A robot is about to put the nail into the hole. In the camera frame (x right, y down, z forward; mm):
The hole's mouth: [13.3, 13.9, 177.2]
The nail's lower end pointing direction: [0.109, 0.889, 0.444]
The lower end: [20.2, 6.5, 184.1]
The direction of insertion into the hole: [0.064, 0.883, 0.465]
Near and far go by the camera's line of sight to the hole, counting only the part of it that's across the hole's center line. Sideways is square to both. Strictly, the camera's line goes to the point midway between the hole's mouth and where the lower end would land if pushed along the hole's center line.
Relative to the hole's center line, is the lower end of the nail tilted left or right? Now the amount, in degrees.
Right, 3°

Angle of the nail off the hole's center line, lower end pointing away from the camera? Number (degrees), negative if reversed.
-1

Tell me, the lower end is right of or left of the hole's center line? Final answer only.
Right

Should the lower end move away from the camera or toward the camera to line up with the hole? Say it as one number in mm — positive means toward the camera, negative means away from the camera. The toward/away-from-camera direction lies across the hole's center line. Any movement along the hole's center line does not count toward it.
10.1
